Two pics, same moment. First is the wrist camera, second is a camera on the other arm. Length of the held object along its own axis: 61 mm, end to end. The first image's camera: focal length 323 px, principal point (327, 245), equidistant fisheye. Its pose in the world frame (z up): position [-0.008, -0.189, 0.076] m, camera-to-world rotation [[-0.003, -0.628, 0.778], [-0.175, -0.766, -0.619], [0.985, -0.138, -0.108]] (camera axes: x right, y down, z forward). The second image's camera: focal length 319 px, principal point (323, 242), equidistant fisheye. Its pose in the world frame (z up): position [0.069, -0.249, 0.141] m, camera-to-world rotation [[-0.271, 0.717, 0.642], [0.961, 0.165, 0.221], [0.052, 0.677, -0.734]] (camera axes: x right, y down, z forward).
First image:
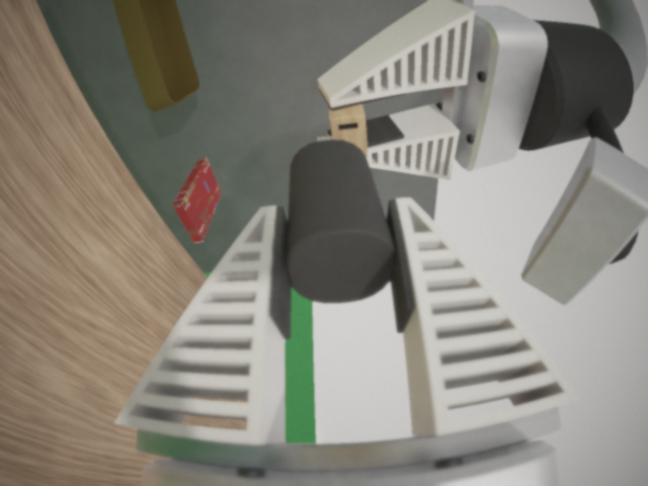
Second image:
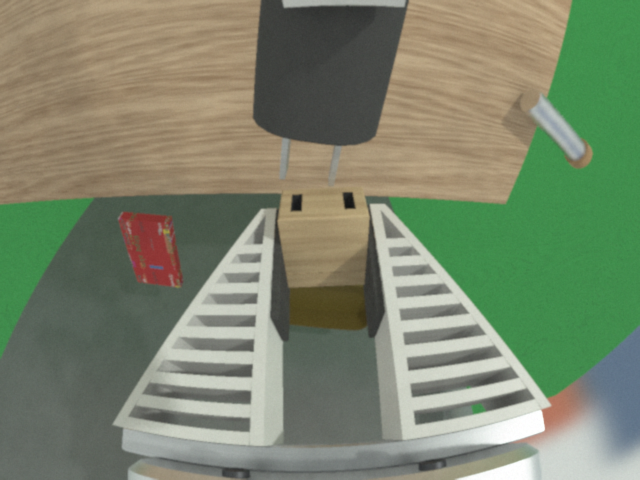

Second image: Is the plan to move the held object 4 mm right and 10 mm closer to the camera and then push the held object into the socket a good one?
No. Swing the held object's tail end 10° left and 4° farther from the camera, pivoting on its tip. Twist it 4° counterclockwise, as seen from its tail end. Then make that move, and guide it straight in.
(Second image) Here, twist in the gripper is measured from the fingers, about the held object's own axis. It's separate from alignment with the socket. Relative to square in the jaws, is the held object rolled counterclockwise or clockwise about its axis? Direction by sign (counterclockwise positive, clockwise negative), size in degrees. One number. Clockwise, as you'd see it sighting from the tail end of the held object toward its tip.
0
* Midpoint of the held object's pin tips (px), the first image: (326, 151)
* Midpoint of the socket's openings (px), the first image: (349, 139)
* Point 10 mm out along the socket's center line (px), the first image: (351, 155)
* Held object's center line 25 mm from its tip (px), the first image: (331, 188)
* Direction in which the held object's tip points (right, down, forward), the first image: [-0.06, -0.72, 0.69]
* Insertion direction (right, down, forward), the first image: [-0.03, -0.84, 0.55]
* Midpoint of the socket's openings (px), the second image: (322, 201)
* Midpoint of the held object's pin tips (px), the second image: (307, 177)
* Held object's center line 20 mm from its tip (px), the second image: (317, 106)
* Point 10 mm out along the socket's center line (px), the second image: (321, 164)
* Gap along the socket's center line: 2 mm
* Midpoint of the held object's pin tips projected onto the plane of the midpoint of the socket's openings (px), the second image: (307, 182)
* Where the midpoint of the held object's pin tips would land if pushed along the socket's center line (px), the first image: (326, 149)
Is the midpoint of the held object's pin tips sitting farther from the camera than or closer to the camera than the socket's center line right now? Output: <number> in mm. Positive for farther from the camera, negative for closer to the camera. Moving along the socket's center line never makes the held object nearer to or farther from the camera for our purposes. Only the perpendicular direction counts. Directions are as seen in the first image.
+4
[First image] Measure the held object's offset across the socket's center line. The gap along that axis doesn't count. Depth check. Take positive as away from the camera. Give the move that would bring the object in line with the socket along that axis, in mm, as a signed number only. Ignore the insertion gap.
-4
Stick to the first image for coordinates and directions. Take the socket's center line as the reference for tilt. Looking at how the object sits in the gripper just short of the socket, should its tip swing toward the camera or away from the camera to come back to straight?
Its tip should swing 10° toward the camera.
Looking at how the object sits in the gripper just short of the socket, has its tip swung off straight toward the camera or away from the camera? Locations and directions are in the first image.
Its tip has swung 10° away from the camera.
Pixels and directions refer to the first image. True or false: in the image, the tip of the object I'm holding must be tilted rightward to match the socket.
True
